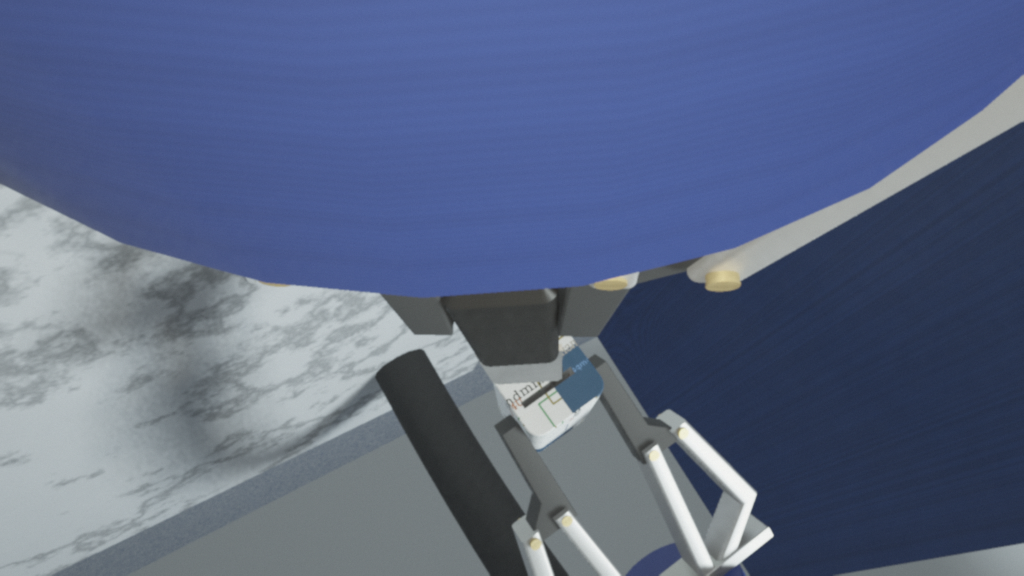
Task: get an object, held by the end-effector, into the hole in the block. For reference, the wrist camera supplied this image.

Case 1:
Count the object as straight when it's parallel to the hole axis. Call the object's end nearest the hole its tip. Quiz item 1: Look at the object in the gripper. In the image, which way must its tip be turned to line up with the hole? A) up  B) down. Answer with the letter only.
B
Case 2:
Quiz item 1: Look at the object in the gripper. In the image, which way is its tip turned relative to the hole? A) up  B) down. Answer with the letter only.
A
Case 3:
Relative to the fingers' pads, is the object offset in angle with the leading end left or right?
Right
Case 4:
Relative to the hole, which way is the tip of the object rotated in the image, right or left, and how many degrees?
Right, 3 degrees
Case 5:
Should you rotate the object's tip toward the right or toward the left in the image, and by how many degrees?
Toward the left, 3°
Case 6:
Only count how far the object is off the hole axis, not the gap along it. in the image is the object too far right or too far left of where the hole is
too far left
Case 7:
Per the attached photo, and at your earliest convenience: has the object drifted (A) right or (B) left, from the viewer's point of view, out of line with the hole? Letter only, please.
B
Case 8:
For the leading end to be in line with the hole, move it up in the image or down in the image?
Up
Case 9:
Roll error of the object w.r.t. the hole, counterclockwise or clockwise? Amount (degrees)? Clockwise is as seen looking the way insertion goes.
Clockwise, 32°
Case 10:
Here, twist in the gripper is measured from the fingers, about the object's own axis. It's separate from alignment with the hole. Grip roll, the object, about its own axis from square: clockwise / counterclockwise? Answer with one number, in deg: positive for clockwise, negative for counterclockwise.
-4
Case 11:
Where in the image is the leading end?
[528, 381]
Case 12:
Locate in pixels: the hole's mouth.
[547, 387]
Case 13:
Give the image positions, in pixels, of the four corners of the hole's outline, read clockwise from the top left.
[520, 402], [570, 367], [575, 373], [524, 408]
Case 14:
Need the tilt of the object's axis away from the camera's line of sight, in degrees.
8°
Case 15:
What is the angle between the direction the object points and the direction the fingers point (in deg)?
4°
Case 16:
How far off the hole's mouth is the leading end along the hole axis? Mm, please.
Unclear from nearly end-on: about 10 to 38 mm. A look from the side would help.
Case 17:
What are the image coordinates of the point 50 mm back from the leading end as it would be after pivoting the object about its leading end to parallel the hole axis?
[529, 347]
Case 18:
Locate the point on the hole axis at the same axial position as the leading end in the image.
[551, 372]
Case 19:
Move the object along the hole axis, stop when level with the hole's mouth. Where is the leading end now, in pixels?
[527, 395]
